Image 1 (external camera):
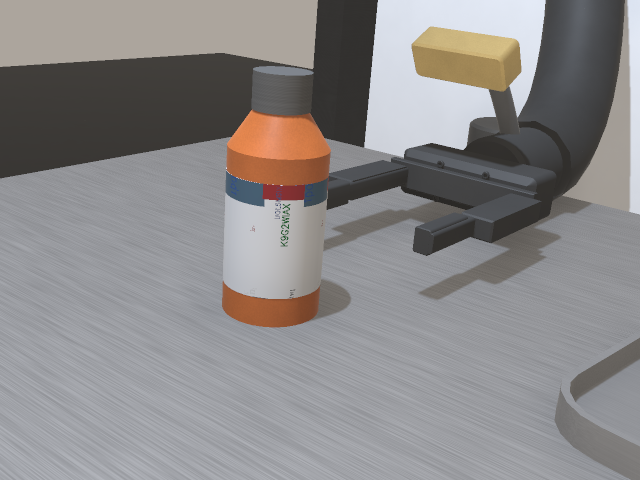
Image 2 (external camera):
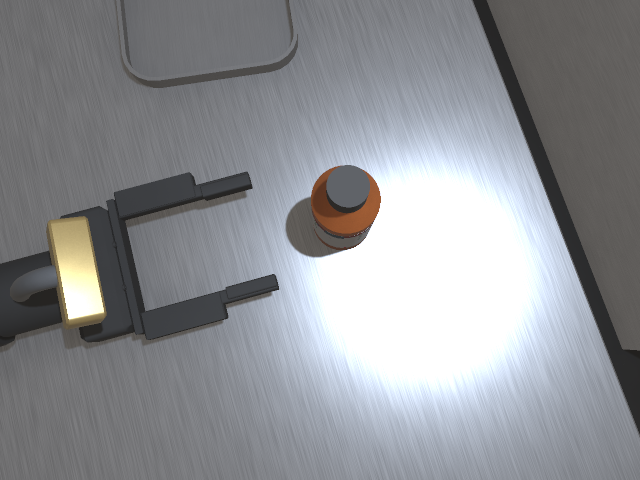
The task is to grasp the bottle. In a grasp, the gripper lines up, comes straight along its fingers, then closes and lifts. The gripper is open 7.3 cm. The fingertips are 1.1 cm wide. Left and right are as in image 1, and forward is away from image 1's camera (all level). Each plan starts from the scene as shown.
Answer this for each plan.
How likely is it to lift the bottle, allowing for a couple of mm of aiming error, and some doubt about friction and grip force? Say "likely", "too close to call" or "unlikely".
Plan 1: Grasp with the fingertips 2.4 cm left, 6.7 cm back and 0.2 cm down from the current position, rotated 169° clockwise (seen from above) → unlikely
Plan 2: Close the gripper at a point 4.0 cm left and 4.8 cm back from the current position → likely
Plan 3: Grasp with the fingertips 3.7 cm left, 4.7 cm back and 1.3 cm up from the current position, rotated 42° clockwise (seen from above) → too close to call
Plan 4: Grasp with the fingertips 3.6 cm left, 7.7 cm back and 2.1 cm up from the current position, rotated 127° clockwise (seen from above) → unlikely
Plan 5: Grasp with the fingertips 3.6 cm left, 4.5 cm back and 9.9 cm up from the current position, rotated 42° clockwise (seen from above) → unlikely
